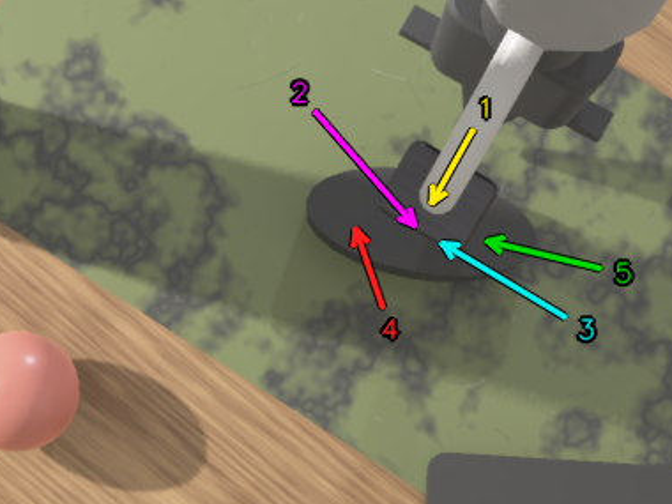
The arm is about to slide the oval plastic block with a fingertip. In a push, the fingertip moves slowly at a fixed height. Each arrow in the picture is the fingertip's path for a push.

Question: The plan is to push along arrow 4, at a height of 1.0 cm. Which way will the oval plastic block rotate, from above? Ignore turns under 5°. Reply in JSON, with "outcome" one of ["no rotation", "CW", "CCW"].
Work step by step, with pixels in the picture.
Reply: The push goes from (382, 306) to (355, 229).
In the picture, it goes mostly up.
The center of mass is at (418, 225).
The push's line passes left of the center of mass.
Pushing up, left of the center of mass, turns it clockwise.
Answer: {"outcome": "CW"}
